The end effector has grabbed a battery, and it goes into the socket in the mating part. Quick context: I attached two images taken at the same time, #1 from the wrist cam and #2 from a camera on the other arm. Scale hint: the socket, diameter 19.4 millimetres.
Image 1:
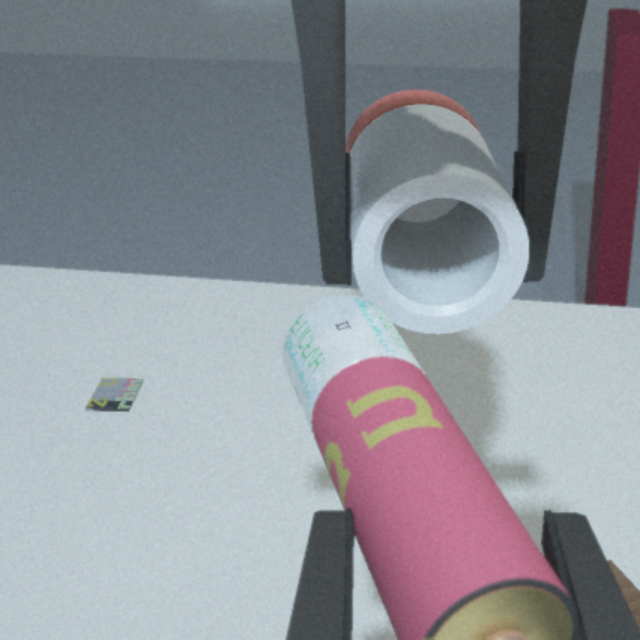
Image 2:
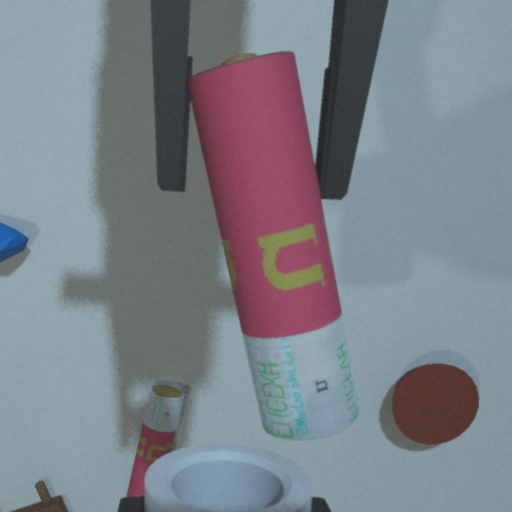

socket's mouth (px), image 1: (441, 256)
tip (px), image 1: (338, 345)
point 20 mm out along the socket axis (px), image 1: (457, 316)
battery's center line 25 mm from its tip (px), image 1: (384, 433)
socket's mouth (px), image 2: (227, 478)
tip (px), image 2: (310, 418)
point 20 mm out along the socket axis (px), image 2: (229, 367)
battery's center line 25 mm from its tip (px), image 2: (285, 292)
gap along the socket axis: 0.0057 m
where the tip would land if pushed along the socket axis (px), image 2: (309, 446)
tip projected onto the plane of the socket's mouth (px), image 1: (337, 327)
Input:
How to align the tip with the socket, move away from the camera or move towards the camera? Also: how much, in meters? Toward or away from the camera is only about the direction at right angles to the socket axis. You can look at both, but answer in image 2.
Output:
0.0154 m towards
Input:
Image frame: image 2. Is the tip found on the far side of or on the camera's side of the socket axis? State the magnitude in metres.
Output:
0.0154 m to the far side
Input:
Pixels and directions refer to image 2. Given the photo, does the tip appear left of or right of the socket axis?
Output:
right
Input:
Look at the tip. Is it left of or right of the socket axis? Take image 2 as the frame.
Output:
right
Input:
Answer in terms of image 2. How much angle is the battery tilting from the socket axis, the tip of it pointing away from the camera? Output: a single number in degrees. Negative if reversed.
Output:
3
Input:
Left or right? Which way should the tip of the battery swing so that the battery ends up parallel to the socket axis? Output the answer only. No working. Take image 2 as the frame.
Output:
left
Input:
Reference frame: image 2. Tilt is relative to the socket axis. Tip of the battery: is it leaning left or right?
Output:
Right.
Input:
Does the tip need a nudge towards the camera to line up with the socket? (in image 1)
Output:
yes
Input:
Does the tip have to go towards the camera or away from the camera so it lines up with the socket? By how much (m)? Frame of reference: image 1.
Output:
0.0101 m towards
